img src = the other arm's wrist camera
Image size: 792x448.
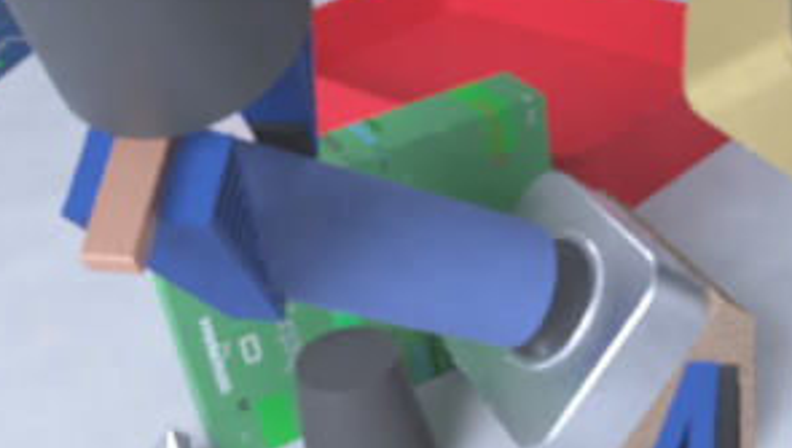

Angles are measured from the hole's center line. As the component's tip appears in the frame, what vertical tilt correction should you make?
Tip tilted down
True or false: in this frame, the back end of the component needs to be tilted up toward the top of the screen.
True
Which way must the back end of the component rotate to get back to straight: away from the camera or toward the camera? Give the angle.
Toward the camera, 4°
